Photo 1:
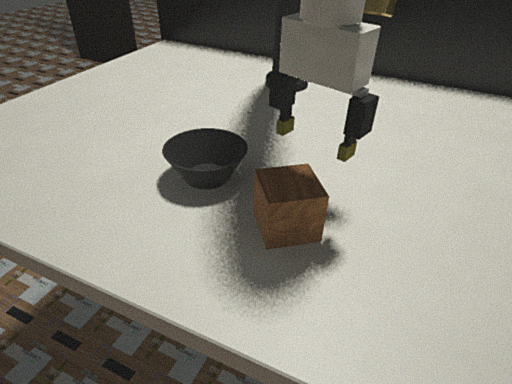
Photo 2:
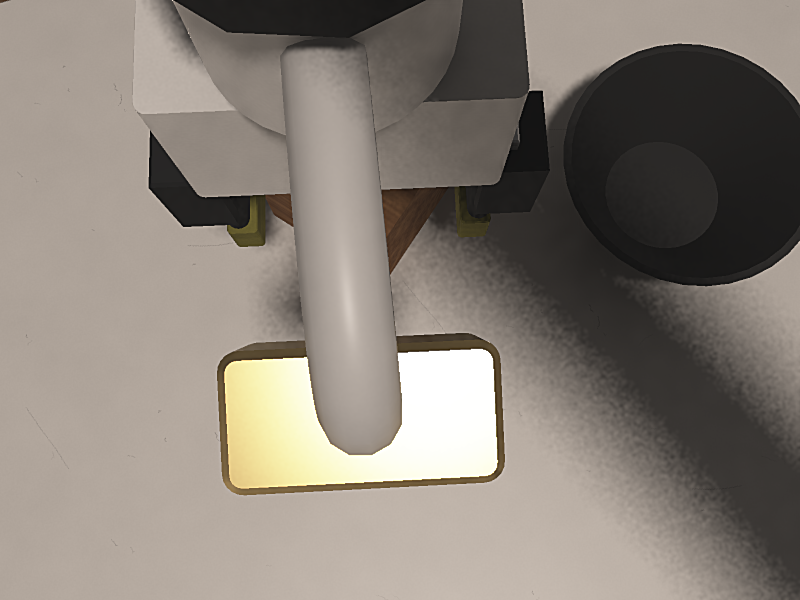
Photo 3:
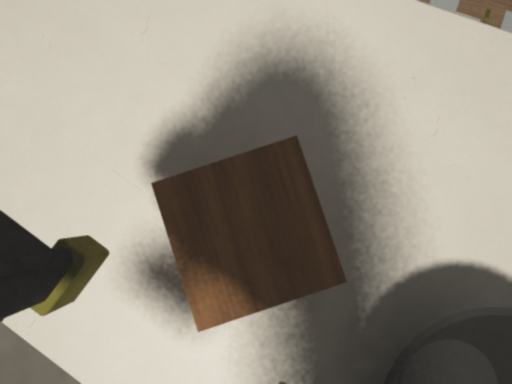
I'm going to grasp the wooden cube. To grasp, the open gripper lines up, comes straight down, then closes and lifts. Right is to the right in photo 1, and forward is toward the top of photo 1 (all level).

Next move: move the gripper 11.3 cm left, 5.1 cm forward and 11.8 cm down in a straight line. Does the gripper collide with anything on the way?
Yes
